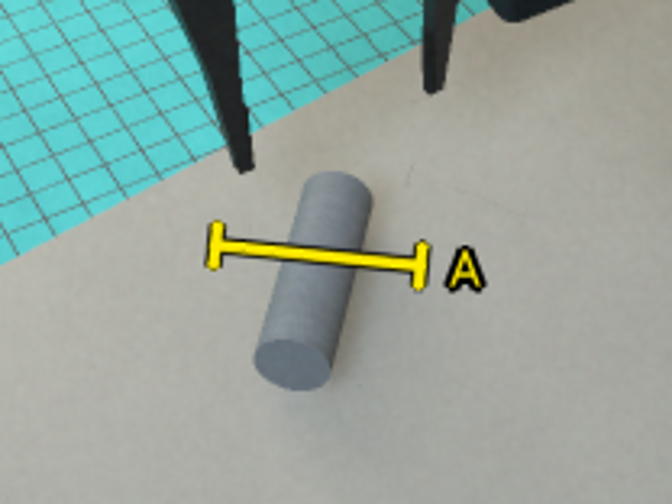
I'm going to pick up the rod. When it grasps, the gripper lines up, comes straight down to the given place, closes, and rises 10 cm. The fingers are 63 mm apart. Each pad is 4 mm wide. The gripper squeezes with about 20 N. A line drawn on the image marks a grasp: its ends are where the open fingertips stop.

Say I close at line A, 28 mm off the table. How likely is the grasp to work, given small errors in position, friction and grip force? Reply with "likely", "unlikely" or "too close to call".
unlikely
